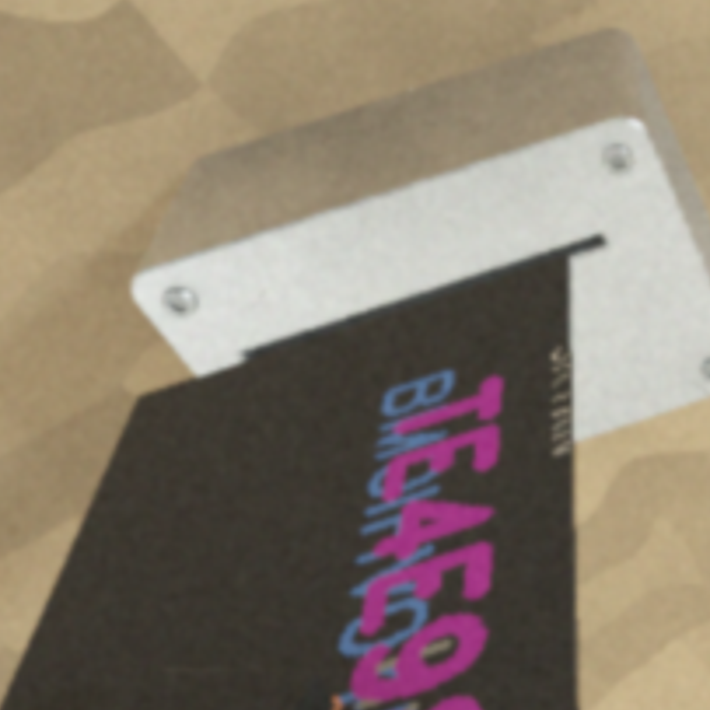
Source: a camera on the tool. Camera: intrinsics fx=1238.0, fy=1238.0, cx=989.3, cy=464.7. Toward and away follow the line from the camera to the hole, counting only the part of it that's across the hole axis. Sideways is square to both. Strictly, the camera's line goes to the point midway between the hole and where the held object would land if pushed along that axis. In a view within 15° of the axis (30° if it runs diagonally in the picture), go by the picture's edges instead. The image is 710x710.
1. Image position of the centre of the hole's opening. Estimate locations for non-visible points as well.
(425, 299)

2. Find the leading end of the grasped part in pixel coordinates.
(357, 326)

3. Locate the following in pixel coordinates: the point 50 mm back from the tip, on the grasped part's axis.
(293, 608)

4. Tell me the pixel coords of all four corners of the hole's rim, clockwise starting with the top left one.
(242, 353), (599, 236), (604, 247), (250, 364)

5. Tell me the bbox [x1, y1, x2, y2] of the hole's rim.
[242, 236, 604, 364]

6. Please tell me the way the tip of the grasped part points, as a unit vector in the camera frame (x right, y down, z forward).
[-0.26, -0.61, 0.75]

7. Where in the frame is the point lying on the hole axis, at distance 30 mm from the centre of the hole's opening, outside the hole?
(407, 416)

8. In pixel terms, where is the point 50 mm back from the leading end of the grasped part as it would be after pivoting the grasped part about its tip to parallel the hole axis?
(293, 608)

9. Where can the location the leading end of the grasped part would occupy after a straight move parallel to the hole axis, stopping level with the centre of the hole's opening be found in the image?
(382, 215)

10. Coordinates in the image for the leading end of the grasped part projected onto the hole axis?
(407, 415)

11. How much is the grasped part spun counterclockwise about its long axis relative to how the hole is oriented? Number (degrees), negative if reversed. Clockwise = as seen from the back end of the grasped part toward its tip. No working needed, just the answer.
0

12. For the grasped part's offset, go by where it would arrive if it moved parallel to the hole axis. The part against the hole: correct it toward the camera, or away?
away

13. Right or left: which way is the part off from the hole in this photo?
It's off to the left.

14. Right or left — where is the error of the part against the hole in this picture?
Left
